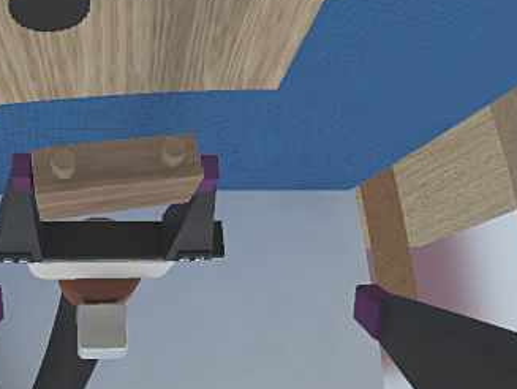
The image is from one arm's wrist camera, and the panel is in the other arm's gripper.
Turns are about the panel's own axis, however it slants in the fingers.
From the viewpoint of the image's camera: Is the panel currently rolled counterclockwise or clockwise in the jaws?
Counterclockwise

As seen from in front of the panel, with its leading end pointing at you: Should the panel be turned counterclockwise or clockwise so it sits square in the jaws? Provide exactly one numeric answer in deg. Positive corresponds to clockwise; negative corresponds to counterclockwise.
7.6
